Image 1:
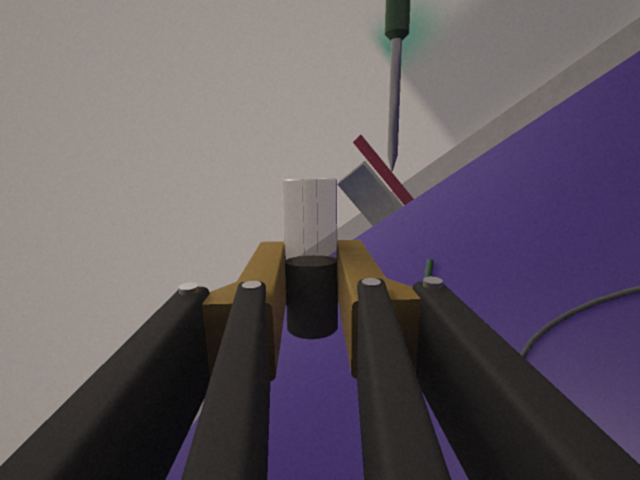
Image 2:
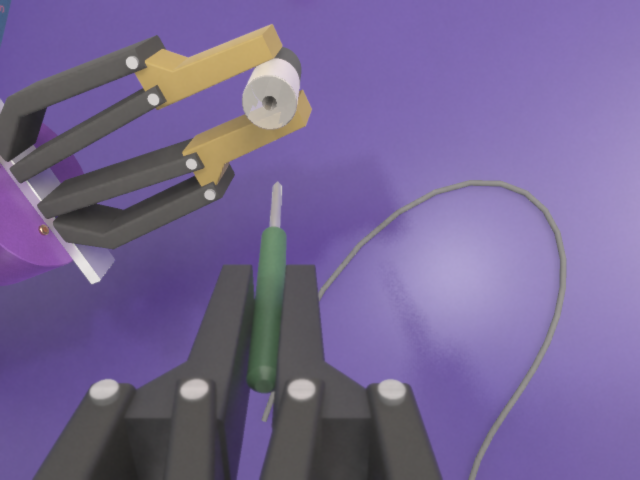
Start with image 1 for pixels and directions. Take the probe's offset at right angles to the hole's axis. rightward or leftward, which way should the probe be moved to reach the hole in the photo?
leftward
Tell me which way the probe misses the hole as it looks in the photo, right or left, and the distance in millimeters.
Right, 27 millimeters
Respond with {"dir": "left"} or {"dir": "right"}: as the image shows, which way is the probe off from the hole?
{"dir": "right"}
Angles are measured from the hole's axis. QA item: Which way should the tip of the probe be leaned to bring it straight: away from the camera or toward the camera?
The tip should be leaned 2° away from the camera.
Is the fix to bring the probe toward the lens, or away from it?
Away from the lens, 7 mm.
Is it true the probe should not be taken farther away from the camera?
No
